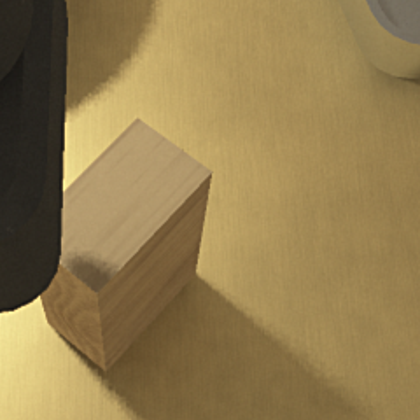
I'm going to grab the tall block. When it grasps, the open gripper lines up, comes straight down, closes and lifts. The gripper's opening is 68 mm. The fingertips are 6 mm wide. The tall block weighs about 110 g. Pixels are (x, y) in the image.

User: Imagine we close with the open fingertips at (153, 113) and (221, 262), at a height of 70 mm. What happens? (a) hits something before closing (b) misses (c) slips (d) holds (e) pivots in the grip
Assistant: c
